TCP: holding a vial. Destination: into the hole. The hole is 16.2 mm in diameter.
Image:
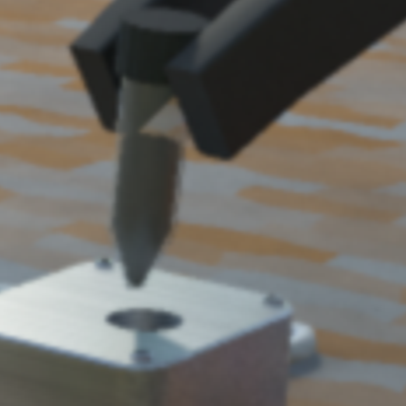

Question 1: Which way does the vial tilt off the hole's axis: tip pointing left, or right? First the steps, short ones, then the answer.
Tip at (134, 288)
50 mm back along its center line: (161, 51)
If it were straight, that would be at (144, 46)
The difference has a component of 18.0 px right
At about 5.07 px/mm, that's 18.0 / 5.07 = 3.6 mm
Its tail end leans asin(3.6 / 50) = 4° that way, so its tip points left
=> left
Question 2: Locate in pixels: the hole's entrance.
(144, 319)
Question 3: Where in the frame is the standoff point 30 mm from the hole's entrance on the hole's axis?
(150, 177)
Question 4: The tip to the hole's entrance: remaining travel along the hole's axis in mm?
6.0 mm
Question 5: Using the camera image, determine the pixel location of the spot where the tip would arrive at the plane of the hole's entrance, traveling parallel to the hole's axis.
(133, 315)
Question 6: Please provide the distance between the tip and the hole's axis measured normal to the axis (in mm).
3.4 mm
